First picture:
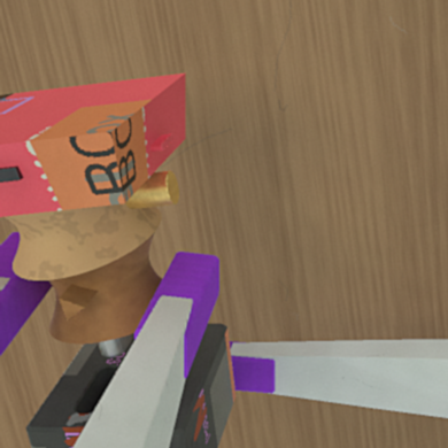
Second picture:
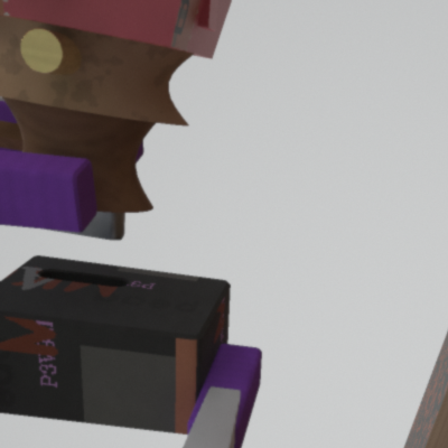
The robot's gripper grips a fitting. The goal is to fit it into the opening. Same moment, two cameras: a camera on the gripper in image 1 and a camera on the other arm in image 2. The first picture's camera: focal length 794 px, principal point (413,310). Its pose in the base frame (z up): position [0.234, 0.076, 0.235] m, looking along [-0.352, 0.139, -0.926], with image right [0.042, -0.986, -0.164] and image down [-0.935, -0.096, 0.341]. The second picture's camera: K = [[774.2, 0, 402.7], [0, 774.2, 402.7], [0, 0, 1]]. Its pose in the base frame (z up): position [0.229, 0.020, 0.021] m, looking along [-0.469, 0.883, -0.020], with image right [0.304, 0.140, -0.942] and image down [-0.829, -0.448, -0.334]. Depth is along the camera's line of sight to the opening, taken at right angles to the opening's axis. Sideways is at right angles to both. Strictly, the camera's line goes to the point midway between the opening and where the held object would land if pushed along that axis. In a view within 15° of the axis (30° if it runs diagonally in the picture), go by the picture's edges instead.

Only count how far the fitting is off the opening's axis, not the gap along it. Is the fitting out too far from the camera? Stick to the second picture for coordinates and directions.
No
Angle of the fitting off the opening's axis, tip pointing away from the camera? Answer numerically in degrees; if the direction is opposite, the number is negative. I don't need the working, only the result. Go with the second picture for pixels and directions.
-6
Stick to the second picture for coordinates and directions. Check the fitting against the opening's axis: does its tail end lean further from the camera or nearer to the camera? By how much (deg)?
6 degrees further
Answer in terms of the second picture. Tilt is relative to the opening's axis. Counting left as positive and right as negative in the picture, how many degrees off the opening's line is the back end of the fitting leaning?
-4°
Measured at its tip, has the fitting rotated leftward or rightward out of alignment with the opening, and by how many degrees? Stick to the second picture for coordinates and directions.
Leftward, 4°
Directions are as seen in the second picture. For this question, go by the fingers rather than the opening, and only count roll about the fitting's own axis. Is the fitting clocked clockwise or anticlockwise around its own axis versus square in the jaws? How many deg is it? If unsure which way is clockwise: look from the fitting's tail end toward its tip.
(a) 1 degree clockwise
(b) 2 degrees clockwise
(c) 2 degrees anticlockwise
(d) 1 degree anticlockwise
b
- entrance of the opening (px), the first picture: (98,388)
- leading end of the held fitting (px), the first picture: (124,337)
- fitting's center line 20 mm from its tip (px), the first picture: (95,253)
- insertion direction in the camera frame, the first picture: [-0.01, 0.87, 0.50]
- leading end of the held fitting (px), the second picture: (78,232)
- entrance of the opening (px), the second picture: (84,277)
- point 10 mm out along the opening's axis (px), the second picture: (81,231)
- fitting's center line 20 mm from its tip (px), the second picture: (81,126)
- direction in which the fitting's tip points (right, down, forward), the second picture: [-0.17, 0.92, 0.34]
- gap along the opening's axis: 0.012 m
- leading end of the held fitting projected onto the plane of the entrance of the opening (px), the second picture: (81,290)
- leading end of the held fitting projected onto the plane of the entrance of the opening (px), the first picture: (133,383)
